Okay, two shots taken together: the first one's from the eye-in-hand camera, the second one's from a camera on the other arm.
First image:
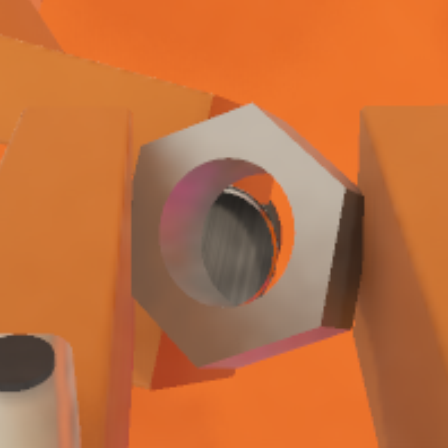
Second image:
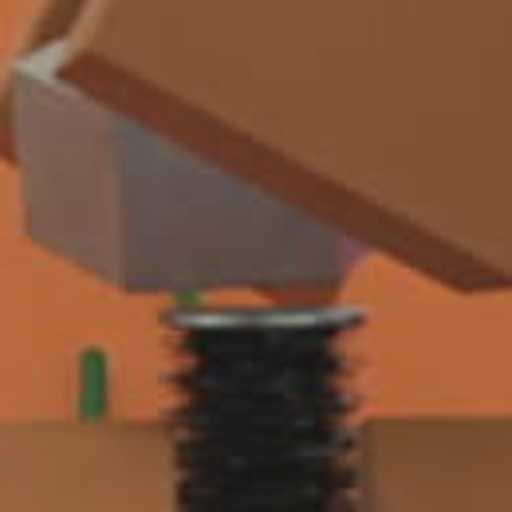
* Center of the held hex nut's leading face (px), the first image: [263, 241]
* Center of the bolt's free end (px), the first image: [216, 249]
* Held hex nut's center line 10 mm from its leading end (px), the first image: [226, 231]
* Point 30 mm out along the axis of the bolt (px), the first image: [206, 272]
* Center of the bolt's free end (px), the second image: [261, 307]
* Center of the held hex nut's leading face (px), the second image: [222, 228]
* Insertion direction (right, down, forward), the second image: [0.01, 1.00, -0.10]
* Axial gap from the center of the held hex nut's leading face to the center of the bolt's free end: 4.3 mm
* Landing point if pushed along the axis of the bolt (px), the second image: [223, 306]
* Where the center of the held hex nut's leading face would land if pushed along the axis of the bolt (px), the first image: [263, 239]

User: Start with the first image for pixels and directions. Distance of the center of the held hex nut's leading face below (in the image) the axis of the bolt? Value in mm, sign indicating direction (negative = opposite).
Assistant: -0.9

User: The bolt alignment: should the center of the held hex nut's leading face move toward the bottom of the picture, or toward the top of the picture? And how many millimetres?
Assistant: 0.9 mm down

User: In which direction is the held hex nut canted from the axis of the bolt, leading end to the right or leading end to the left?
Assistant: Right

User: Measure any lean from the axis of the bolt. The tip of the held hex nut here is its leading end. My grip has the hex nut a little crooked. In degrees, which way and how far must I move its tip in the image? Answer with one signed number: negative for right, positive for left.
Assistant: 19°

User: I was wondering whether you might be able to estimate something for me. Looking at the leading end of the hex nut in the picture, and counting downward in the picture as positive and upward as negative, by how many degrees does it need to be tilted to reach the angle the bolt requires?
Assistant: -7°

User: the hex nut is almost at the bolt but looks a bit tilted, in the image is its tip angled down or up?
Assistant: its tip is angled down.

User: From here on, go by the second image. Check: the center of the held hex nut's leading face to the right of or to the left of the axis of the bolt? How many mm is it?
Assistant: 2.0 mm left

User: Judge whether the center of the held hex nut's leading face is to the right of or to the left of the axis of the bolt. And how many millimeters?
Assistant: 2.0 mm left

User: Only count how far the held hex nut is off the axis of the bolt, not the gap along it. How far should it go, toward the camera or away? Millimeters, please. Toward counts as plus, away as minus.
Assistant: +4.0 mm

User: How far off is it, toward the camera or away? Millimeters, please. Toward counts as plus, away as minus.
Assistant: -4.0 mm
